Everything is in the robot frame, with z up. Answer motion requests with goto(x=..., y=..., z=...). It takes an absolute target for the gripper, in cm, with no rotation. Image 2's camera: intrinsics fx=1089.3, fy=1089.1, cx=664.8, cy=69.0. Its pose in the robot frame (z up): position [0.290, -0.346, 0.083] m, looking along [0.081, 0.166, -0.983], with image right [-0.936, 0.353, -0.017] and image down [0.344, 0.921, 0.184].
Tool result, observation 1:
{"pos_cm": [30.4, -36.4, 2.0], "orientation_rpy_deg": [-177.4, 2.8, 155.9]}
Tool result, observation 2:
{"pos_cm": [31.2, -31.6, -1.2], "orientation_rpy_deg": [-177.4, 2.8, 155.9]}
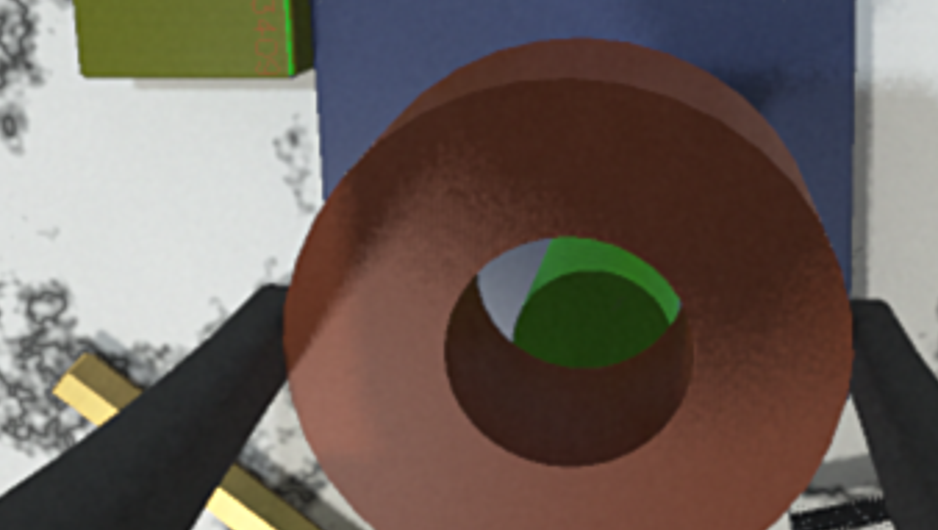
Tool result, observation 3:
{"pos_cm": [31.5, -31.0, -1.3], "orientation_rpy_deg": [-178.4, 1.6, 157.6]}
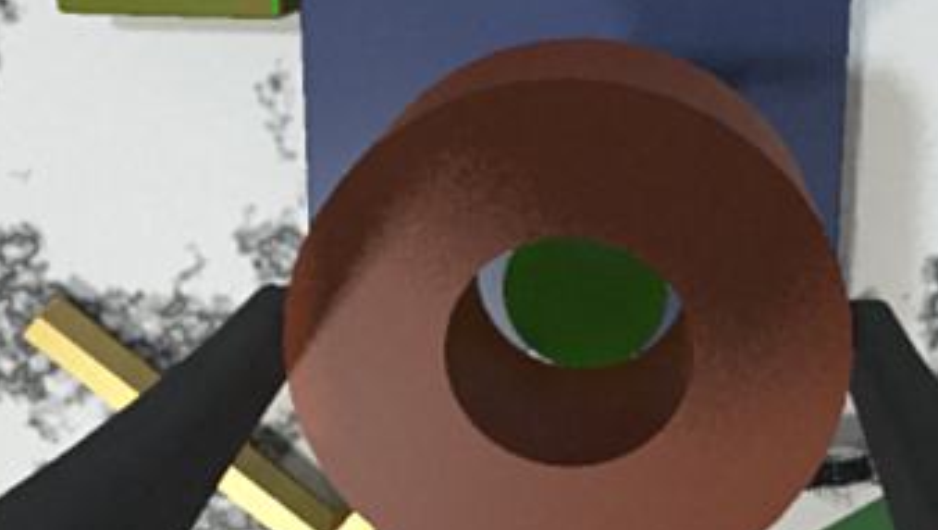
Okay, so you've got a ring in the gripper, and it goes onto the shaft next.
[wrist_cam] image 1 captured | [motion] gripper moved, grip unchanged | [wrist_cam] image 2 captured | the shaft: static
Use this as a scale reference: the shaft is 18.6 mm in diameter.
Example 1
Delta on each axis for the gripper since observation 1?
[1.1, 5.4, -3.3]
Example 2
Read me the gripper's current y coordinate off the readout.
-31.0 cm
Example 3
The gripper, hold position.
goto(x=31.5, y=-31.0, z=-1.3)
